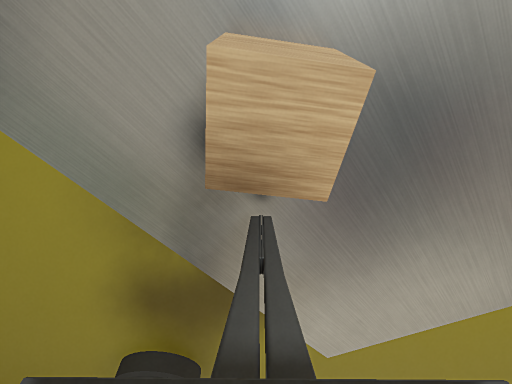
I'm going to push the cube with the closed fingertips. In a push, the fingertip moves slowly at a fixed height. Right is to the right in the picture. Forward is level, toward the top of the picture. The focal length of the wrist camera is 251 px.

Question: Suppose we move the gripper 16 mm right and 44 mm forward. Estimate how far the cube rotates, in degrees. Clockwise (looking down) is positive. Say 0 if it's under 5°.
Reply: -16
